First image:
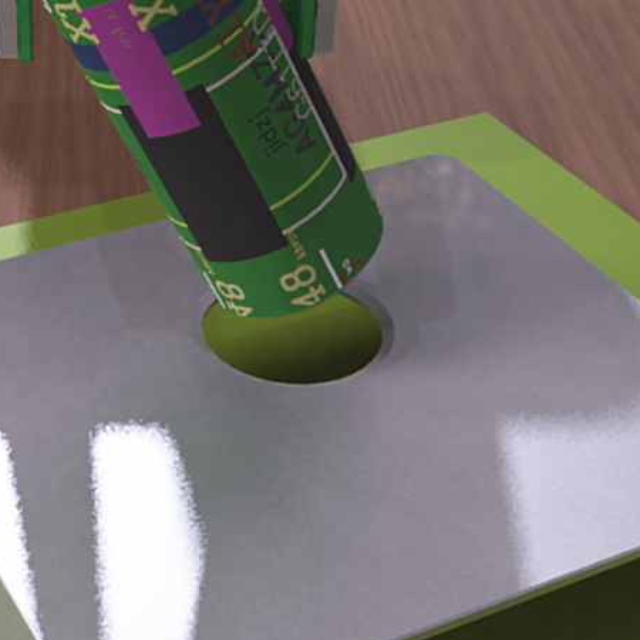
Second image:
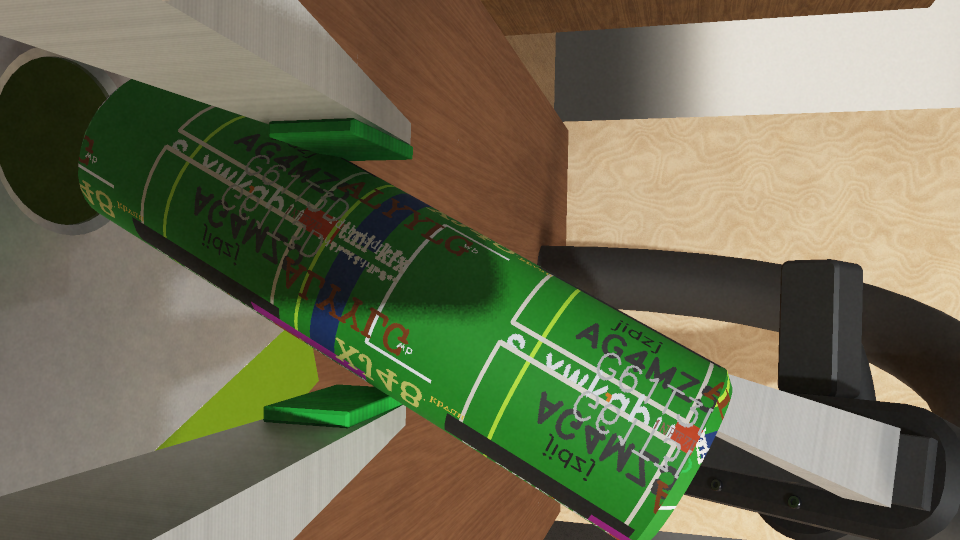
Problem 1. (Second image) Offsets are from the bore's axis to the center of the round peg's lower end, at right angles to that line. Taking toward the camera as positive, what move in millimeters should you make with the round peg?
1.8 mm

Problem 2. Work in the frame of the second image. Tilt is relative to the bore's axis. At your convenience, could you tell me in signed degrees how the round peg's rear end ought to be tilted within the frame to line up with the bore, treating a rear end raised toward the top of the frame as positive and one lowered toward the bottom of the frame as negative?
+27°

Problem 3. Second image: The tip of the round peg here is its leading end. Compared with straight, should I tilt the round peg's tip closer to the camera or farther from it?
Closer to the camera.

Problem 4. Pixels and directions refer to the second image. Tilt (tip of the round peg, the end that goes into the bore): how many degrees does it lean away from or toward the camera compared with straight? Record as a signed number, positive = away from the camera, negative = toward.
6°
